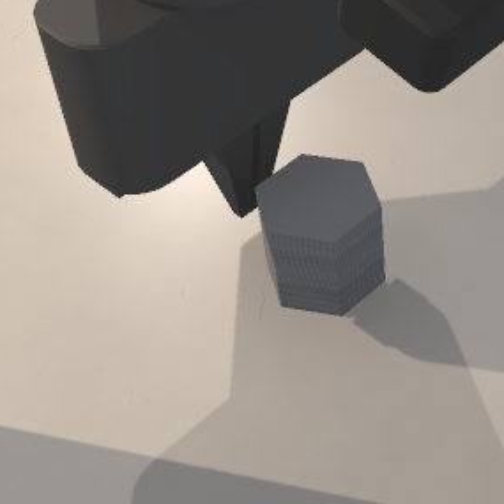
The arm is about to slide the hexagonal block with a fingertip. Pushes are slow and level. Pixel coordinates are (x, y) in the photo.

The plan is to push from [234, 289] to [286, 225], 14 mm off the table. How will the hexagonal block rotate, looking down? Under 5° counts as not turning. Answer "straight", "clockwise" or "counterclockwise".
clockwise
